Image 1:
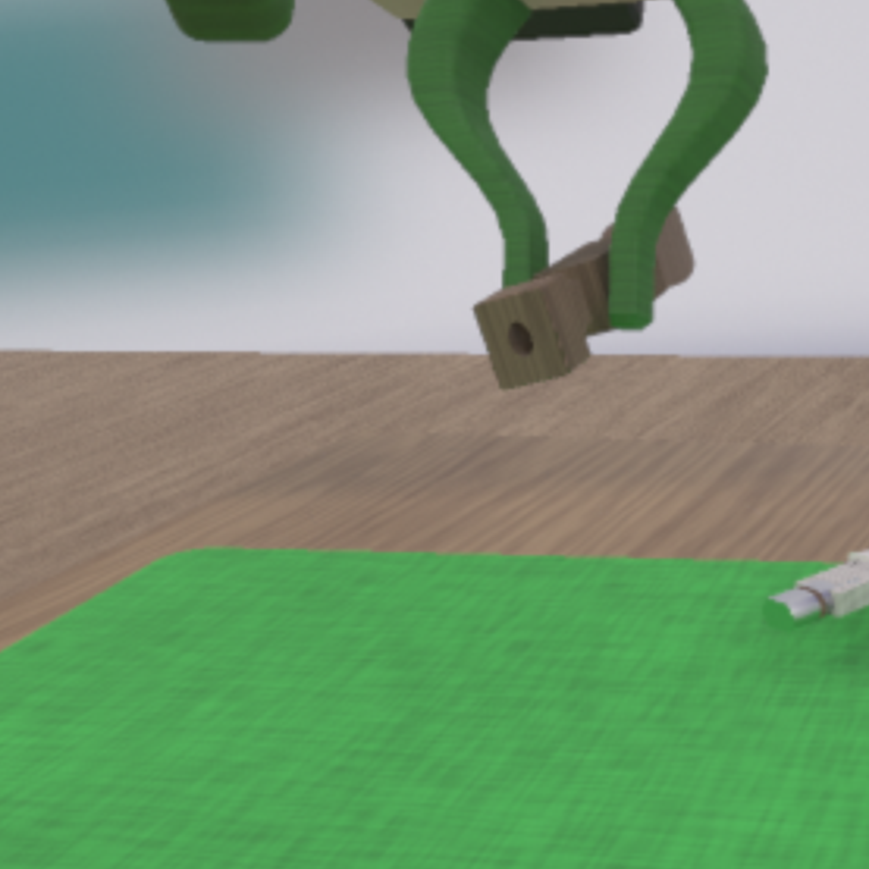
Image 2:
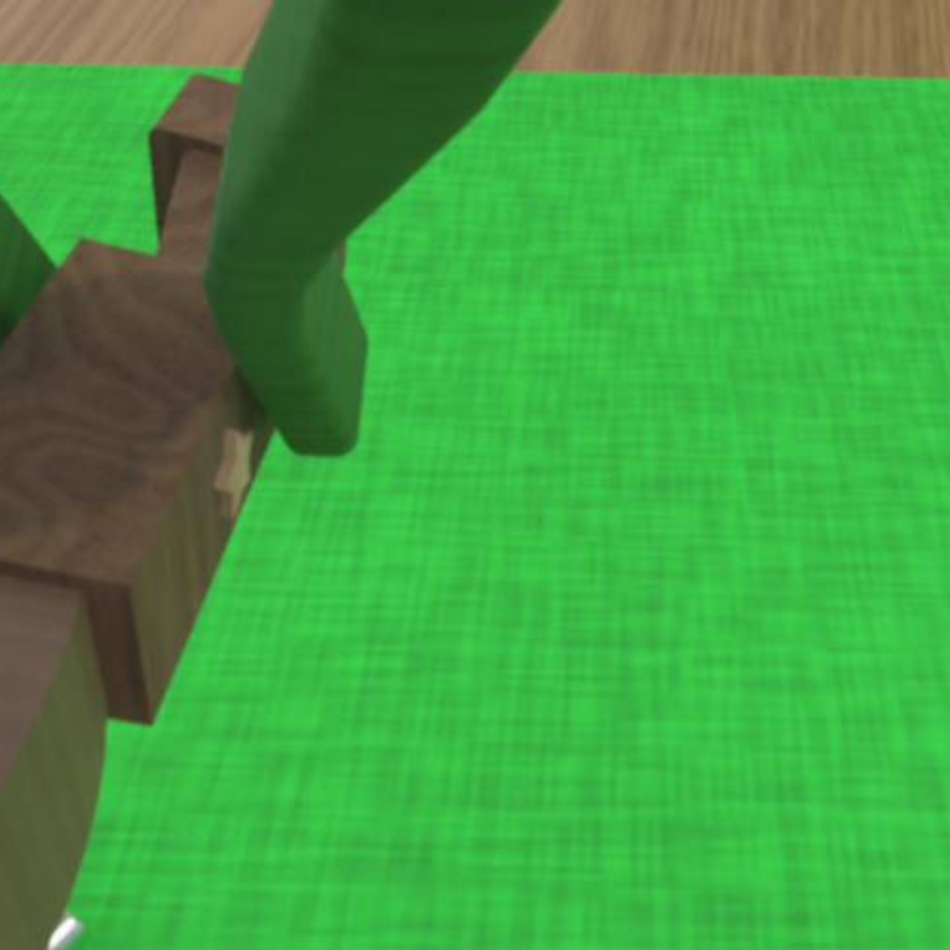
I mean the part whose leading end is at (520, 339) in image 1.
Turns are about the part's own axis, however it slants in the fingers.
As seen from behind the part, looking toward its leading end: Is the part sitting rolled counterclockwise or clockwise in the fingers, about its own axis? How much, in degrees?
clockwise, 13°
